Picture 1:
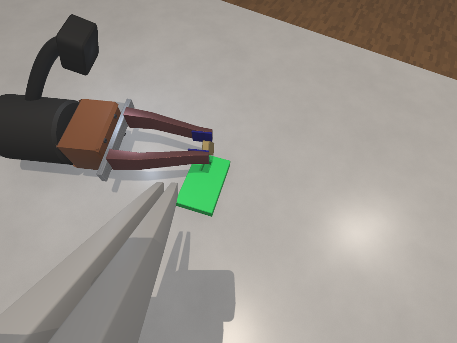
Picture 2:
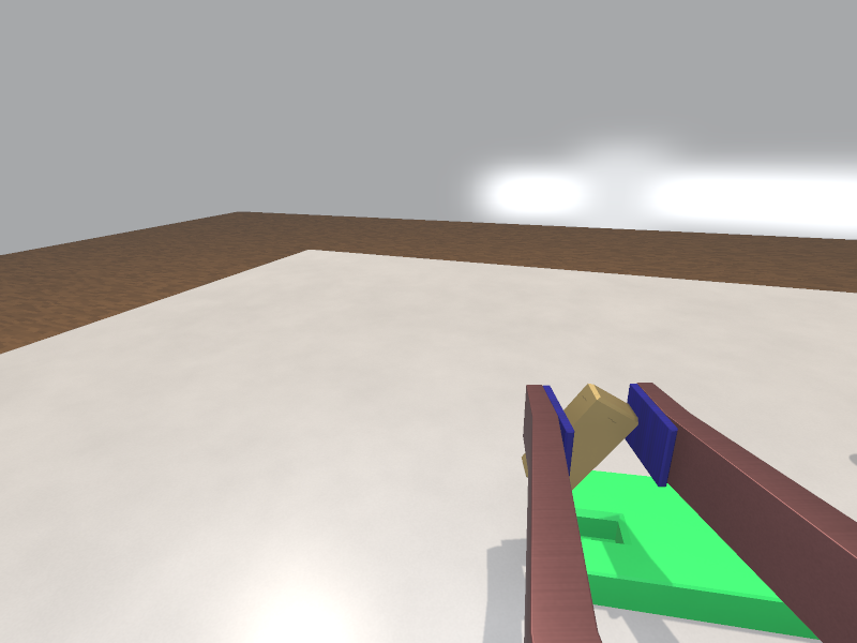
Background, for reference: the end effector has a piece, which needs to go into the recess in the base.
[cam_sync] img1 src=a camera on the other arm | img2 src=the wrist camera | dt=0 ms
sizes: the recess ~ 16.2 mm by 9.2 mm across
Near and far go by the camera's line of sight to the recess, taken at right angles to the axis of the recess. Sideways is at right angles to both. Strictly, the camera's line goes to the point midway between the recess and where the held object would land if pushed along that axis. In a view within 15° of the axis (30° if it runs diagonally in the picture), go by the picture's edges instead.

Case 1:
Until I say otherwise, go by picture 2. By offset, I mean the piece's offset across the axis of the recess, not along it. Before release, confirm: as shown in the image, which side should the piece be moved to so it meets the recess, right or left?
Right

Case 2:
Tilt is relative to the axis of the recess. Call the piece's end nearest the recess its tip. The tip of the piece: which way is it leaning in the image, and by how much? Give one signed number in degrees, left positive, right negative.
31.8°

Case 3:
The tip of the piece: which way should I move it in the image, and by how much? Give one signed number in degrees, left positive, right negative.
-31.8°

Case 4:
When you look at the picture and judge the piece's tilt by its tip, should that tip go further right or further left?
The tip should go further right.

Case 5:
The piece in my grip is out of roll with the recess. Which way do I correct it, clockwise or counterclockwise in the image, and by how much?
Clockwise, by 11.4°.

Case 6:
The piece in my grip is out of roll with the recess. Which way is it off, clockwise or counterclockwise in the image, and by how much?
Counterclockwise, by 11.4°.

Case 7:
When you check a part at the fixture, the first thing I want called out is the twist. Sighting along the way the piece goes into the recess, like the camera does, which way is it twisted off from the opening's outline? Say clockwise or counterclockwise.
counterclockwise
